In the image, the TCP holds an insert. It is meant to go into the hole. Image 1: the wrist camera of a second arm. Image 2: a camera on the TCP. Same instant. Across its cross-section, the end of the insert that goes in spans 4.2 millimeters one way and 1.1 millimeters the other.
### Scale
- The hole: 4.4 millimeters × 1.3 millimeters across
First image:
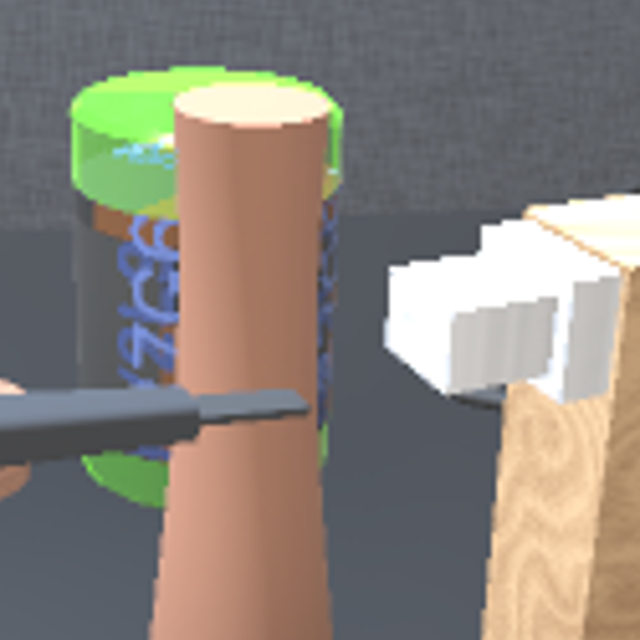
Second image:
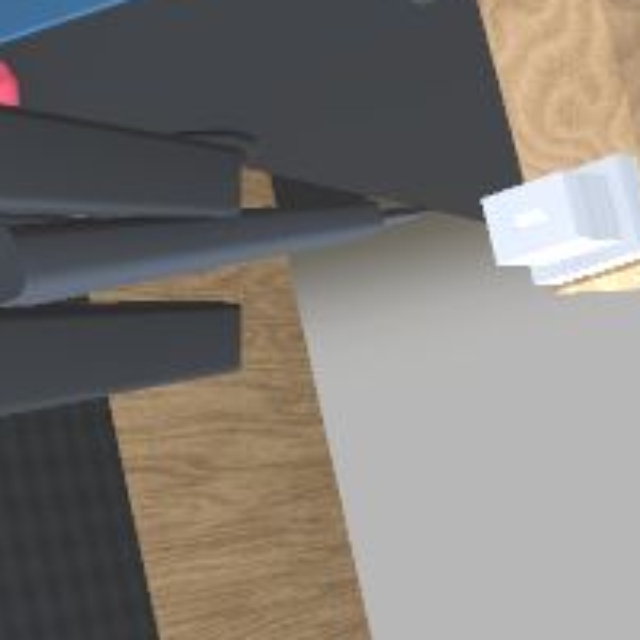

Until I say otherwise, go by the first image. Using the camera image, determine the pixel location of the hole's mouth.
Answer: (417, 330)
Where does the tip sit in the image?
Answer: (300, 403)
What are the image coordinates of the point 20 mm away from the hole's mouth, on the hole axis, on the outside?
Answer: (213, 365)
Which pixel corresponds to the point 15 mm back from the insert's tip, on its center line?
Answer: (130, 418)
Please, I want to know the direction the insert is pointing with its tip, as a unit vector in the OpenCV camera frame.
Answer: [0.89, -0.04, 0.45]
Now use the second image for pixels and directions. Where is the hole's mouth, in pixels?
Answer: (528, 218)
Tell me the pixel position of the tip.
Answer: (415, 212)
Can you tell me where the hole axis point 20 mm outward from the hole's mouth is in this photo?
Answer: (432, 214)
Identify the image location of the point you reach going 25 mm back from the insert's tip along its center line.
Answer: (275, 232)
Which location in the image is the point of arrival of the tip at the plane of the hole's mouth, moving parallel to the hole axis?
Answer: (485, 215)
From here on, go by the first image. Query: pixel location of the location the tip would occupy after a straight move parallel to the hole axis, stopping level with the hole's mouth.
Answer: (447, 375)
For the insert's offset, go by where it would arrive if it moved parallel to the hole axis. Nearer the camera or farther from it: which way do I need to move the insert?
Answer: Farther from it.
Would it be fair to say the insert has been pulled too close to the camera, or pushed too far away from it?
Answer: pulled
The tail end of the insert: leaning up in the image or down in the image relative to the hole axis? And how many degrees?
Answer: 5° up
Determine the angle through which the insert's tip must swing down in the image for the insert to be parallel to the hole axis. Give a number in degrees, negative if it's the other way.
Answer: -5
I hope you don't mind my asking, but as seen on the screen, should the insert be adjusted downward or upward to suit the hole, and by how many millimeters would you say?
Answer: Upward, 4.5 mm
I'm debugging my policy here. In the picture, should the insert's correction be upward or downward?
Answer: Upward
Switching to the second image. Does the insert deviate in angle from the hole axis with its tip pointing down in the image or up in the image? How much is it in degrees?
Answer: 6° up
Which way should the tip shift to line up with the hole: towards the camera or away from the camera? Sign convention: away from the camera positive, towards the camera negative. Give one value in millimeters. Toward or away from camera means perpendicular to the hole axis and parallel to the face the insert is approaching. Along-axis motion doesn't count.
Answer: -5.9
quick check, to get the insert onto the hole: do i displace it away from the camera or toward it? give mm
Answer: toward the camera, 5.9 mm
